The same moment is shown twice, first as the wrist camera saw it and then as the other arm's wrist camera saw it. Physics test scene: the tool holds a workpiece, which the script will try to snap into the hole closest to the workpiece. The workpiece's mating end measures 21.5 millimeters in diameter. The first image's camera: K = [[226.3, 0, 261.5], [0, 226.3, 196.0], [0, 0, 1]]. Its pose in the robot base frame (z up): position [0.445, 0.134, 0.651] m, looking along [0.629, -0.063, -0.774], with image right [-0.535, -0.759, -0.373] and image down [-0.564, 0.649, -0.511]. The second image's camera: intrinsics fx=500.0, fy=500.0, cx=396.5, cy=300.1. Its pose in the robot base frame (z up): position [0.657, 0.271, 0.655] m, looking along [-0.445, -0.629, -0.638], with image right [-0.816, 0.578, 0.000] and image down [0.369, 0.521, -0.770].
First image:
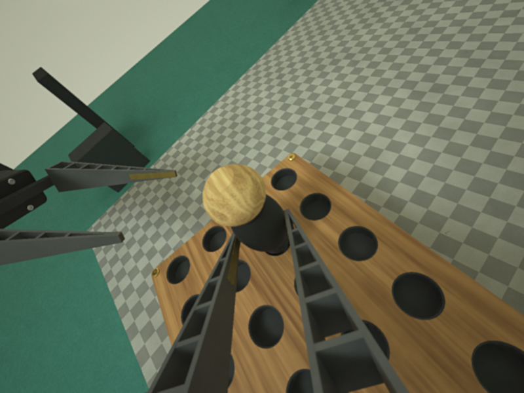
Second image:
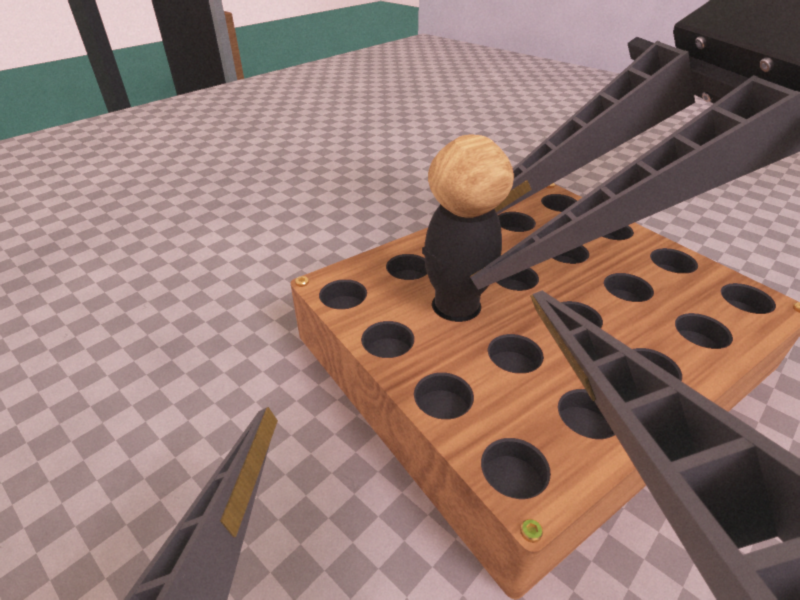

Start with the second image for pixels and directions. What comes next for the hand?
It's lined up and straight, so push it straight in.

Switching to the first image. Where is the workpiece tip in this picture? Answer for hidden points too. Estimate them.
[275, 239]

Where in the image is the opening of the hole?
[276, 240]

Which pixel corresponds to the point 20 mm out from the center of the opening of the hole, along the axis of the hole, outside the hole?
[266, 229]

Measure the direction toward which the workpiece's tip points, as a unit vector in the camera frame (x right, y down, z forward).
[0.37, 0.51, 0.78]

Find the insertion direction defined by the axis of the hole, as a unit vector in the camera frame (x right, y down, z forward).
[0.37, 0.51, 0.77]

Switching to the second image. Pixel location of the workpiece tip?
[456, 303]

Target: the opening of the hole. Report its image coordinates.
[456, 305]

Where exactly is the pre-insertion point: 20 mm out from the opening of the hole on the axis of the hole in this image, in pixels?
[459, 271]

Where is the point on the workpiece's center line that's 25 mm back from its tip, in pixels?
[461, 260]

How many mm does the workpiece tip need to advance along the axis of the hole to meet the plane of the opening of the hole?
1.3 mm

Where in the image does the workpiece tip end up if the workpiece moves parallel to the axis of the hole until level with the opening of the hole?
[456, 305]

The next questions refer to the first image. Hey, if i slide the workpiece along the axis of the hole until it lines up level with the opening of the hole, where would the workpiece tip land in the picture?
[276, 240]
